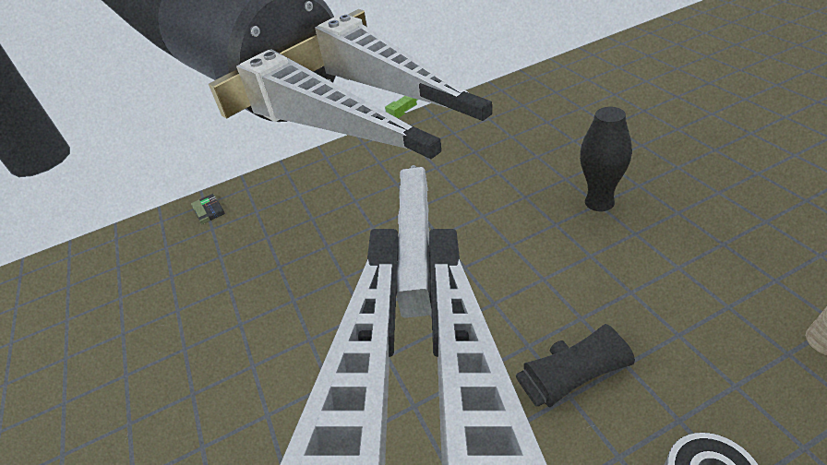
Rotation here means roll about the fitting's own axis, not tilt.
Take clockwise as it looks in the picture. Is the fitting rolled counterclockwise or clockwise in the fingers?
Counterclockwise
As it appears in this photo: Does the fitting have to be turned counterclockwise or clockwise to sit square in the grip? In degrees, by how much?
8° clockwise
